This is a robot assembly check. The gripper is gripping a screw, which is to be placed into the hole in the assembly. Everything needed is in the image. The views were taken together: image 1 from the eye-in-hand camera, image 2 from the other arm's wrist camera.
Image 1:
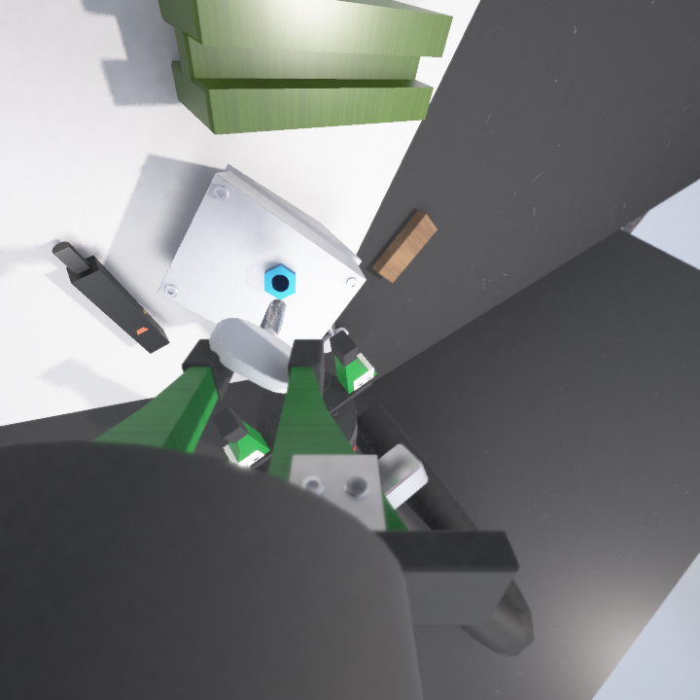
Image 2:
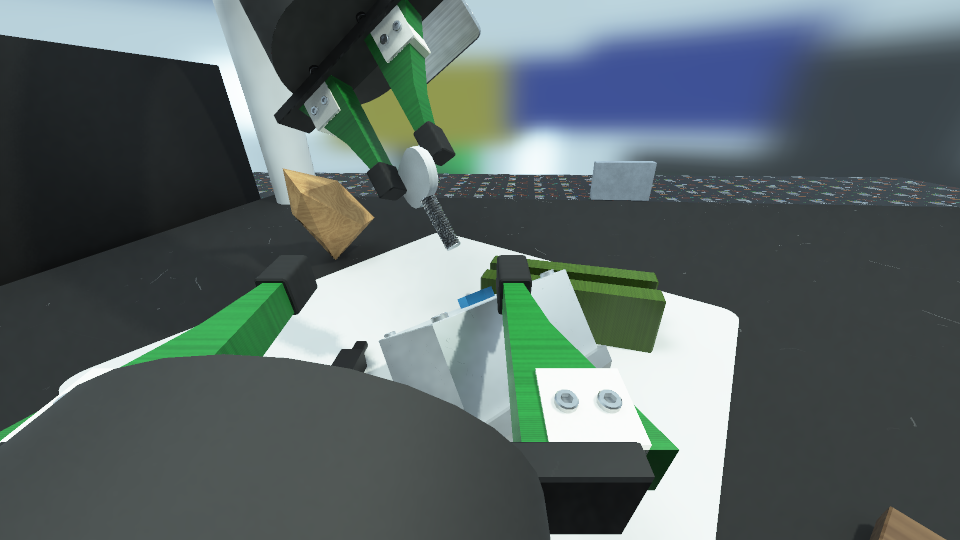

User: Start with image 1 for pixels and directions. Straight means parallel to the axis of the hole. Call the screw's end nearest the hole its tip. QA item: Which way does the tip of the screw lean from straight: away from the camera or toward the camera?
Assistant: The tip leans 3.8° toward the camera.

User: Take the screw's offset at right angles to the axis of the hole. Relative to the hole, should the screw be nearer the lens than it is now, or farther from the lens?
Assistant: Nearer

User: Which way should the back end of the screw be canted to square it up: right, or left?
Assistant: It should be canted right.

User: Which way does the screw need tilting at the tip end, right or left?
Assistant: Left
